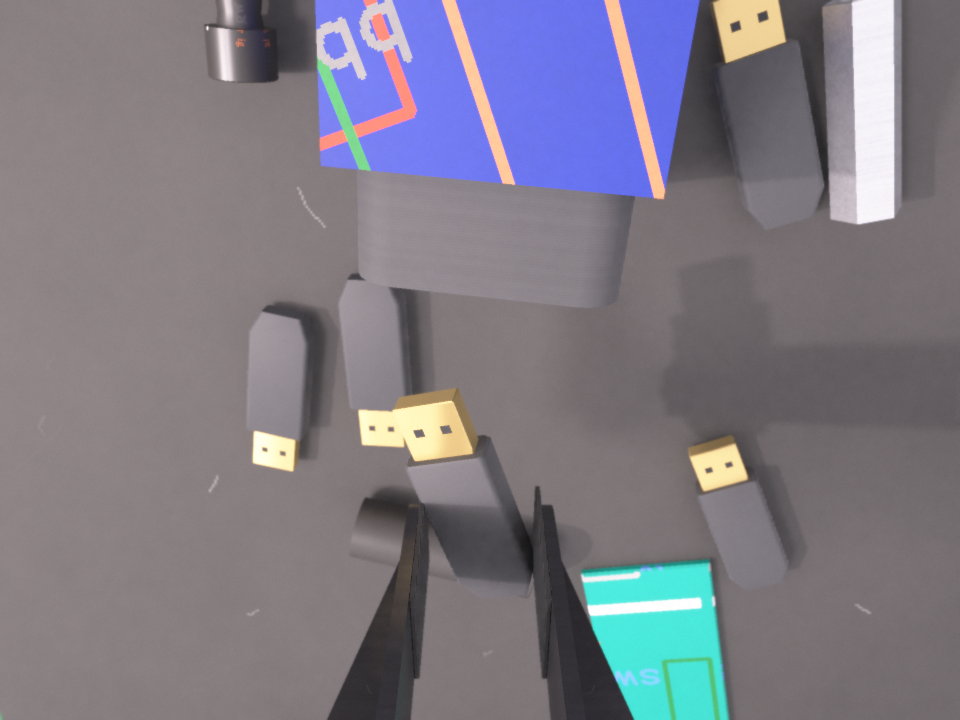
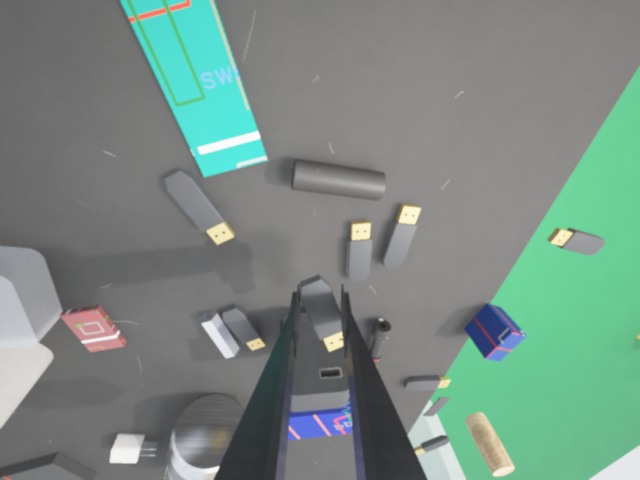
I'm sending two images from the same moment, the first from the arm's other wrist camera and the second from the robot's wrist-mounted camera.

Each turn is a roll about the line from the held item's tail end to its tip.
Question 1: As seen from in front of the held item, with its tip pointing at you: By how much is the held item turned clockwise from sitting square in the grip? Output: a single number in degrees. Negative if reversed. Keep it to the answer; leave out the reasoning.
11.8
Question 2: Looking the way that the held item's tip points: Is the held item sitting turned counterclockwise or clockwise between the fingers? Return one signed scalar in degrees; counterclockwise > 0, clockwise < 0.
11.8
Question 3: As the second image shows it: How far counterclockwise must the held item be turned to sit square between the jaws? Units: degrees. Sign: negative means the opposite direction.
-11.8
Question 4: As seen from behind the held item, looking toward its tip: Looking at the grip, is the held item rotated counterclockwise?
yes
